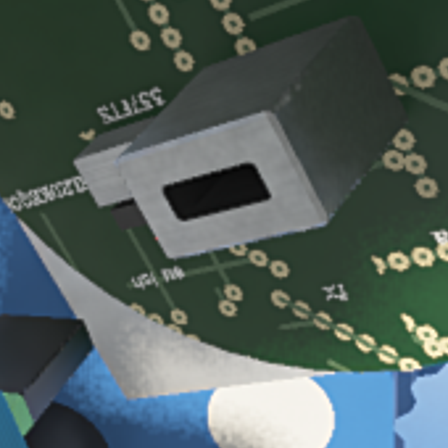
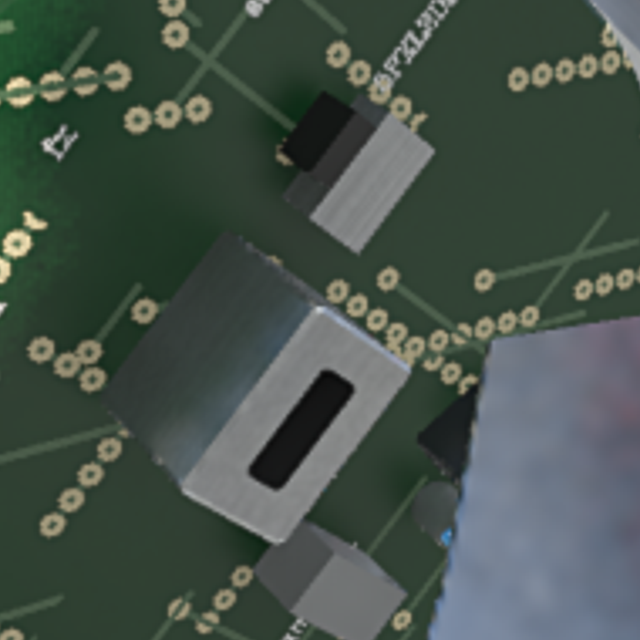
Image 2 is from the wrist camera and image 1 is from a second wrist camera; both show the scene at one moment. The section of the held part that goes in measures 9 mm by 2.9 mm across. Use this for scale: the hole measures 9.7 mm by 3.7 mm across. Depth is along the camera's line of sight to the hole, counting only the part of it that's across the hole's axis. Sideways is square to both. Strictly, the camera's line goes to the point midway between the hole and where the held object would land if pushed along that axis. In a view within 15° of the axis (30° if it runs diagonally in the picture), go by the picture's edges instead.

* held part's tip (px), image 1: (46, 330)
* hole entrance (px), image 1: (214, 192)
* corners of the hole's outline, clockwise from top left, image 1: (158, 186), (253, 160), (273, 199), (179, 223)
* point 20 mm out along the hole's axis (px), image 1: (86, 338)
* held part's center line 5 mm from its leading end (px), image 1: (13, 368)
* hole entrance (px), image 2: (301, 430)
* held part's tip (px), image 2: (472, 406)
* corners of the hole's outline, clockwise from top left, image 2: (324, 364), (359, 387), (278, 494), (243, 473)
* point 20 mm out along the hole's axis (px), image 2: (441, 559)
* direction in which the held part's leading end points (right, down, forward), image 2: [-0.58, -0.42, 0.70]
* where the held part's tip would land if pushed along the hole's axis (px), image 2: (364, 320)
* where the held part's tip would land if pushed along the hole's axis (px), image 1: (139, 228)
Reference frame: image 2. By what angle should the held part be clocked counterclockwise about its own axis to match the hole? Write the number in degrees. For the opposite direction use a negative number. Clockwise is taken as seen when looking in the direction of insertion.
13.7
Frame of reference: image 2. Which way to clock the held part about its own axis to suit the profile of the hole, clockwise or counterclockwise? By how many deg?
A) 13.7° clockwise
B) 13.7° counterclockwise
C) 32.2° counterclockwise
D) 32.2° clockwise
B
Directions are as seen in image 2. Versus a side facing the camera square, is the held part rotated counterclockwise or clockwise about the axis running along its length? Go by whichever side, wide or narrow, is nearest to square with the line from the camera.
clockwise
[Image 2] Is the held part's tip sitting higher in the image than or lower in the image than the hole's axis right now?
higher
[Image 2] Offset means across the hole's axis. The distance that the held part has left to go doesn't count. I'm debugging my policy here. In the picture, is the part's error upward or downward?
Upward
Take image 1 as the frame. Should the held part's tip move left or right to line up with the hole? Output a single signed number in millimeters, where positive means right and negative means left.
2.7
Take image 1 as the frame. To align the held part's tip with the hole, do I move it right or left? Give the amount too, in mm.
2.7 mm right
